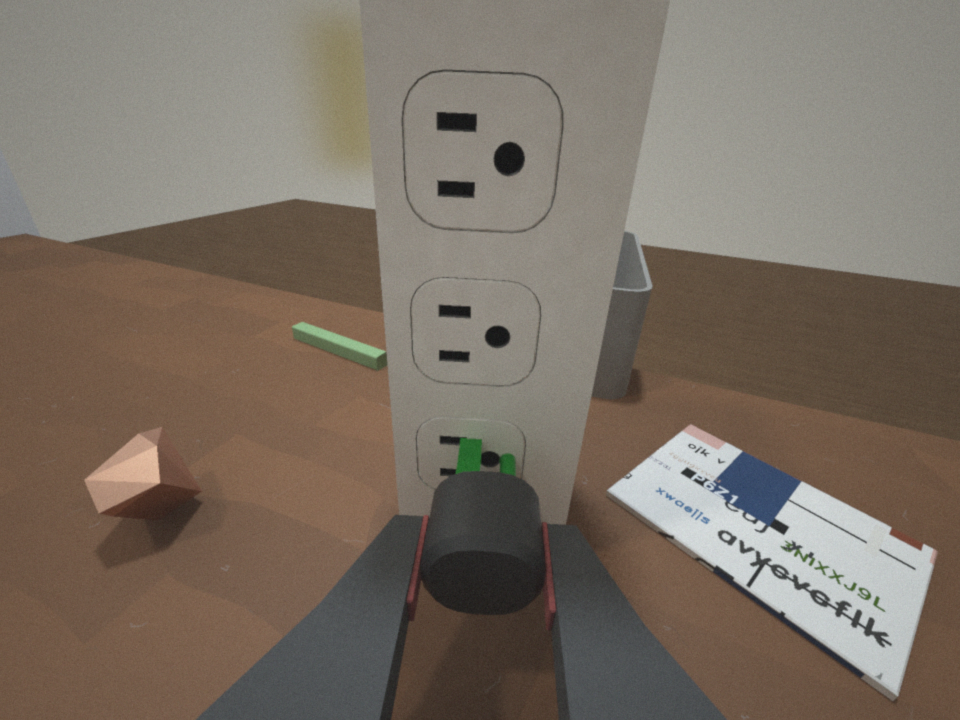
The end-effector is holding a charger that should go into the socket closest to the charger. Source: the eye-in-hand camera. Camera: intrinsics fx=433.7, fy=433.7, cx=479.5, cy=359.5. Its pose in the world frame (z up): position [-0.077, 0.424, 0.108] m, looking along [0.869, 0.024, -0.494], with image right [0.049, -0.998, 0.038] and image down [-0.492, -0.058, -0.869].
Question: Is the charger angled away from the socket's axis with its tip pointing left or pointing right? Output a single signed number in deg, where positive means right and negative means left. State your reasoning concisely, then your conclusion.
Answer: Tip at [488, 457]
30 mm back along its center line: [483, 542]
If it were straight, that would be at [483, 542]
The difference has a component of 0.0 px right
At about 4.17 px/mm, that's 0.0 / 4.17 = 0.0 mm
Its back end leans asin(0.0 / 30) = 0° that way
So: 0
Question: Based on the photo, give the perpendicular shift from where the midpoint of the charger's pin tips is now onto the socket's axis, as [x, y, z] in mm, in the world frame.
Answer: [0.0, 5.4, -1.0]
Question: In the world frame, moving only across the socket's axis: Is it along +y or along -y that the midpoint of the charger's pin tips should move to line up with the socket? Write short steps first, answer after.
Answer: Move right ≈ -5.3 mm, along [0.00, -1.00, -0.02]
Move to the far side ≈ 1.1 mm, along [0.00, 0.02, -1.00]
y: -5.3 × -1.0 + 1.1 × 0.02 = 5.3 mm
So: +y
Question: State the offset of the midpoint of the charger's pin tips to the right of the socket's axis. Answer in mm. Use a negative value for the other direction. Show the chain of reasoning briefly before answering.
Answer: Tip at [488, 457], socket at [470, 458]
Gap along the axis ≈ 0.1 mm
Pushed straight in, it lands at [488, 456]
Its miss has a component of 17.8 px right
Scale that way ≈ 3.32 px/mm
Offset = 17.8 / 3.32 = 5.4 mm
So: 5.4
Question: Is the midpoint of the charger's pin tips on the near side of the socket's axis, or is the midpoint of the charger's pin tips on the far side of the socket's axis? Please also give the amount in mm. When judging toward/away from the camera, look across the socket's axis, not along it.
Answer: 1.1 mm to the near side
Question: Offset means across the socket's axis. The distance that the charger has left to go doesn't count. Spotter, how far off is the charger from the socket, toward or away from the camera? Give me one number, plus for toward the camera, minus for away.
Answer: +1.1 mm
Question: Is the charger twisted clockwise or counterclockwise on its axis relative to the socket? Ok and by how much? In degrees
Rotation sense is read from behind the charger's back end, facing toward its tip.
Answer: 1 deg counterclockwise
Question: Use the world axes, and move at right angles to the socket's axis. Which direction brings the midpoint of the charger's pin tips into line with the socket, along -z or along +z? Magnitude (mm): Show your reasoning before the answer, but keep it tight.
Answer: Move right ≈ -5.3 mm, along [0.00, -1.00, -0.02]
Move to the far side ≈ 1.1 mm, along [0.00, 0.02, -1.00]
z: -5.3 × -0.02 + 1.1 × -1.0 = -1.0 mm
So: 1.0 mm -z
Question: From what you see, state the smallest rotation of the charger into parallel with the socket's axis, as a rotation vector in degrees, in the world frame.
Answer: [0, 0, 0]
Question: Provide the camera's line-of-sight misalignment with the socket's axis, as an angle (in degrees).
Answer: 42
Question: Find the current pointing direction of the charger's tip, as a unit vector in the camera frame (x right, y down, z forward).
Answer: [0.05, -0.49, 0.87]
